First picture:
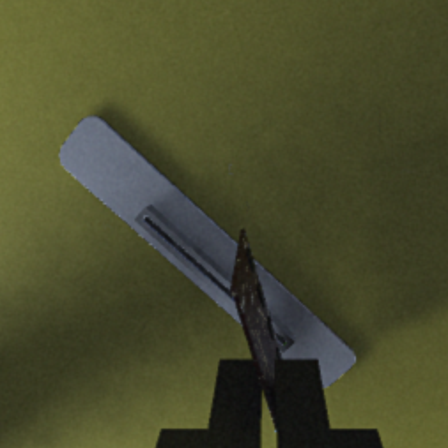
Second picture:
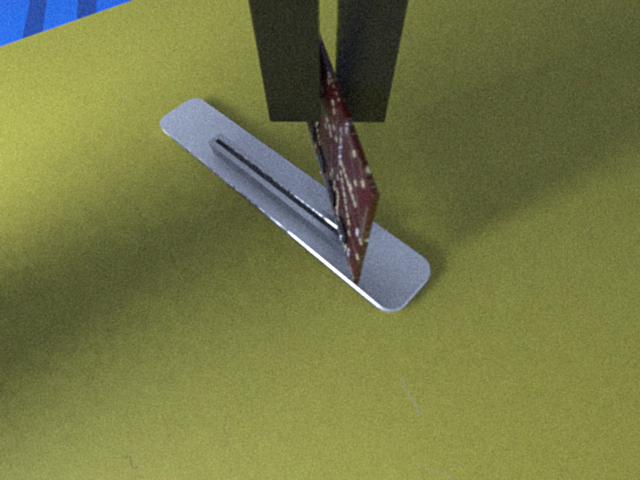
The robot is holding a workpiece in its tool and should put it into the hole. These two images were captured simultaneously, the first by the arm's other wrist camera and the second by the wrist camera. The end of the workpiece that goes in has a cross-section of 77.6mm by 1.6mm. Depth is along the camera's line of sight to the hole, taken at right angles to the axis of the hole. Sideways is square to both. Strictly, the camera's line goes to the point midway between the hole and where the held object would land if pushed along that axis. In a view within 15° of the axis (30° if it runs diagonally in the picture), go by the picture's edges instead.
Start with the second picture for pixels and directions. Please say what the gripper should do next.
Tilt the workpiece's back end 4° left and 5° away from the camera, pivoting on its leading end. Roll it 32° counterclockwise, as seen from its back end. Shift the workpiece 19.6 mm left and 15.8 mm away from the camera. Then push it straight in.
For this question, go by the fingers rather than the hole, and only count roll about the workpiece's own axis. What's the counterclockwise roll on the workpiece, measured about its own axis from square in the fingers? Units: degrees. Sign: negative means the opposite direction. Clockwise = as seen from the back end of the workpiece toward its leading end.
14
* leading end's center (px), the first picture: (269, 318)
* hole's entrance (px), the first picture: (216, 282)
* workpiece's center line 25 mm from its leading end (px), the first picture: (269, 352)
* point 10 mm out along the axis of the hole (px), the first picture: (211, 291)
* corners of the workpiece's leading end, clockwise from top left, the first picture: (241, 233), (246, 232), (292, 392), (289, 393)
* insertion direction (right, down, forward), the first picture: [0.09, -0.32, 0.94]
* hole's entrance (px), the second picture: (274, 183)
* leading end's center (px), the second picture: (327, 187)
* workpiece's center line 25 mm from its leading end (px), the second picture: (327, 141)
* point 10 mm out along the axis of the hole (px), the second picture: (269, 167)
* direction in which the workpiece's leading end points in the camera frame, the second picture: [0.00, 0.44, 0.90]
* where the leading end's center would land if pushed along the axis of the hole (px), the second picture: (329, 203)
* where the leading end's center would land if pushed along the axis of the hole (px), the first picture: (271, 309)
